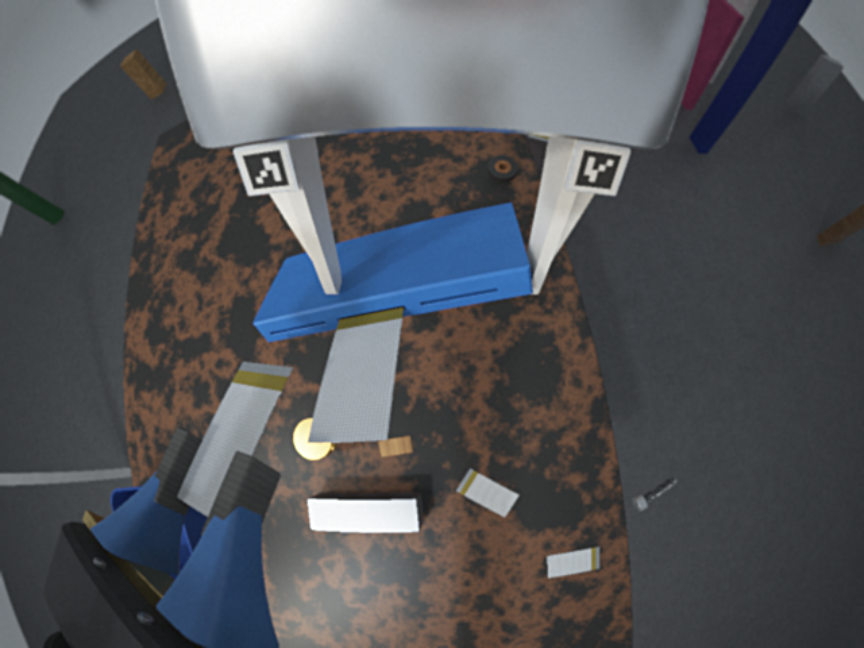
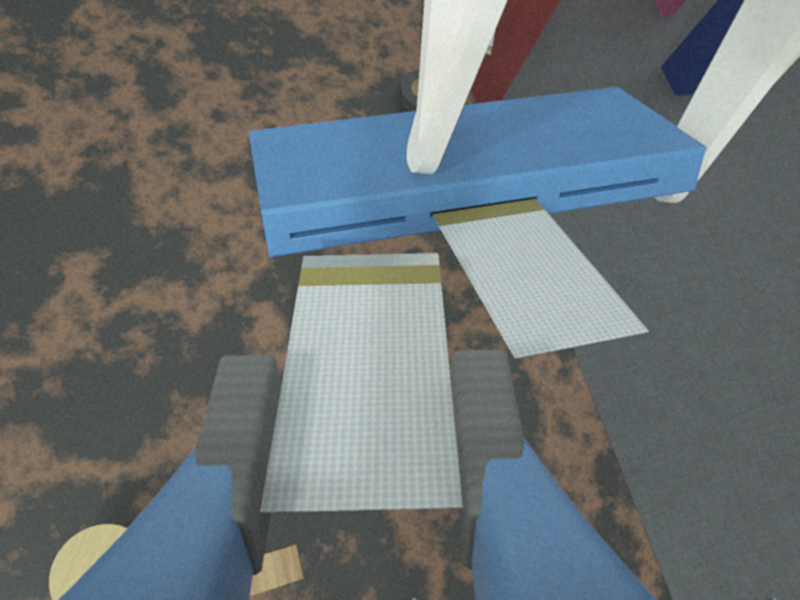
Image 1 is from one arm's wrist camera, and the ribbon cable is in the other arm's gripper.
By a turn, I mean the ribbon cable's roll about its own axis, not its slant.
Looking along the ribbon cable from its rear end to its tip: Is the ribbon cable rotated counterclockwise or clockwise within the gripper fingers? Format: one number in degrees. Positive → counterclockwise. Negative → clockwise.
0
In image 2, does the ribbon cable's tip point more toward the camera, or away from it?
away
